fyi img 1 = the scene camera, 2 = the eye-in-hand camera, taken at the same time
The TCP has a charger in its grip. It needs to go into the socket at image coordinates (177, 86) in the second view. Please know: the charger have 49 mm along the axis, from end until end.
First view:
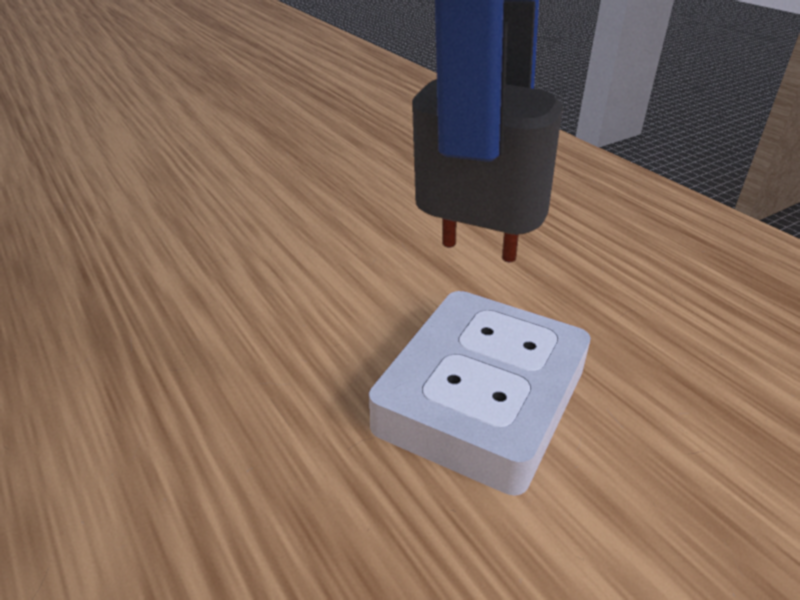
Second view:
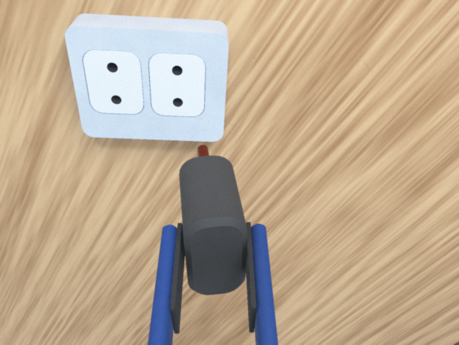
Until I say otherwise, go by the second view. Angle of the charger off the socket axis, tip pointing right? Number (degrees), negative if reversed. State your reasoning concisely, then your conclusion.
Tip at [203, 167]
30 mm back along its center line: [210, 219]
If it were straight, that would be at [201, 219]
The difference has a component of 9.6 px right
At about 2.82 px/mm, that's 9.6 / 2.82 = 3.4 mm
Its rear end leans asin(3.4 / 30) = 7° that way, so its tip points left
So: -7
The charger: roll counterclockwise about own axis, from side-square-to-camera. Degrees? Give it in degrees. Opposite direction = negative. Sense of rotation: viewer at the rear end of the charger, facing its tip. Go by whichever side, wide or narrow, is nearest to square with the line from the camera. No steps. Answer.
-4
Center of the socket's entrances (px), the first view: [476, 387]
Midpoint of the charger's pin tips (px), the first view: [478, 251]
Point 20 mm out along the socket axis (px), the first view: [481, 348]
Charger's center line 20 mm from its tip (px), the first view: [481, 195]
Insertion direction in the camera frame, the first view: [0.00, 0.80, 0.60]
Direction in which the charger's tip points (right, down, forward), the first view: [0.06, 0.73, 0.68]
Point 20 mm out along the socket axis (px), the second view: [174, 105]
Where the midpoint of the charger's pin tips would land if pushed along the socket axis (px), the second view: [206, 86]
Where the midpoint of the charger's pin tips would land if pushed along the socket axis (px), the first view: [461, 415]
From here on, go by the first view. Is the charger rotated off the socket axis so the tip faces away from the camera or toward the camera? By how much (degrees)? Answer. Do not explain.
Away, 6 deg
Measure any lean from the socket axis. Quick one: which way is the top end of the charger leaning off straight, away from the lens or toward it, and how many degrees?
Toward the lens, 6°
